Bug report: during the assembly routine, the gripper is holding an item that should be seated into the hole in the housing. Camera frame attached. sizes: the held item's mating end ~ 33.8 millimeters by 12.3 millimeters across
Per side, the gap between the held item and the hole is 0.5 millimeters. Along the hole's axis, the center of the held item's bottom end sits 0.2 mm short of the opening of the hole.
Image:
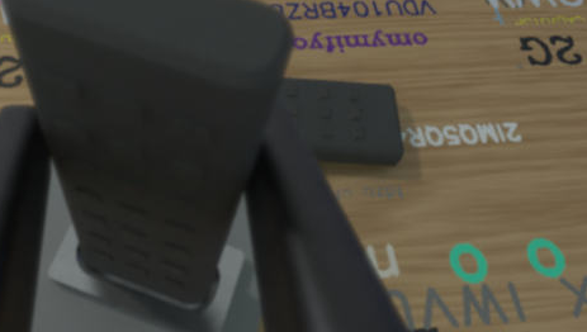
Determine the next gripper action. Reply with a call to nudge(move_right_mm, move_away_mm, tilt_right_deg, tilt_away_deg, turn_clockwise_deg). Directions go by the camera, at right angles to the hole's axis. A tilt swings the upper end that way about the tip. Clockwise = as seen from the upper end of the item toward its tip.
nudge(0.0, 0.0, 0, 0, 0)

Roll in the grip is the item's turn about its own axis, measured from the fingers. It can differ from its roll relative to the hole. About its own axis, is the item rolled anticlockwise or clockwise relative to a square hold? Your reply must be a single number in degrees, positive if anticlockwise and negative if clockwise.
-23

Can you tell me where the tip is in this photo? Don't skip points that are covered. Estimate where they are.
(147, 263)

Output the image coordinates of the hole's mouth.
(147, 264)

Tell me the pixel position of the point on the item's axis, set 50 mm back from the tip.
(146, 186)

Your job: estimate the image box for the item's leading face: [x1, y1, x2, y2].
[89, 230, 206, 298]

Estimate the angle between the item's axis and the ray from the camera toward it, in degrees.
16 deg

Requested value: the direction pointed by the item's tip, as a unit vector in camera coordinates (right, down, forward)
[-0.05, 0.52, 0.85]

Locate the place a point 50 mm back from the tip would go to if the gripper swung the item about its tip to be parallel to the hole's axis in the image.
(146, 185)

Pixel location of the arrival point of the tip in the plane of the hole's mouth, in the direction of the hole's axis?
(147, 264)
